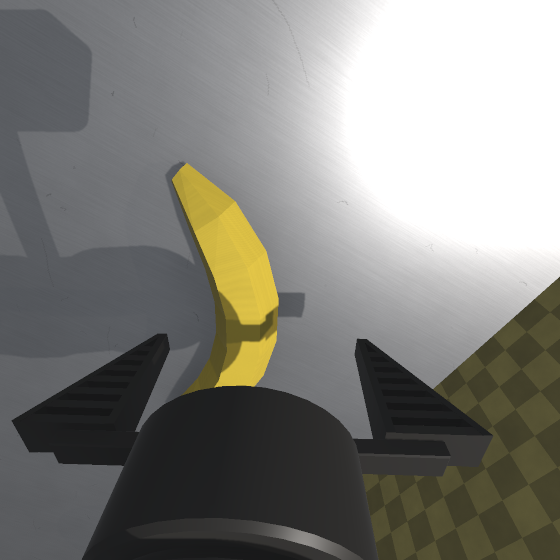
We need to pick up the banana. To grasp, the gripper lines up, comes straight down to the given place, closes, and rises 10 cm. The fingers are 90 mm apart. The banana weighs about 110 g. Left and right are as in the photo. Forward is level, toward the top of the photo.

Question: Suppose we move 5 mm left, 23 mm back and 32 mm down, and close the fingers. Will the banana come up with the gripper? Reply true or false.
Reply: true

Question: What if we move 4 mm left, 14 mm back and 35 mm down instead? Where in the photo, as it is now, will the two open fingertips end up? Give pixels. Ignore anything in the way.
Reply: (184, 323) and (335, 327)

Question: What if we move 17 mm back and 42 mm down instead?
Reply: (195, 319) and (340, 323)

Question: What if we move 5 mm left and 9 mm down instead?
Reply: (165, 330) and (343, 334)

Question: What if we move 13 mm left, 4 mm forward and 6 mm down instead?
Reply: (144, 327) and (327, 332)

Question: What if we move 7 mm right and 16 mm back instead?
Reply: (188, 366) and (366, 371)

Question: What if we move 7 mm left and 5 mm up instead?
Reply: (150, 348) and (342, 353)
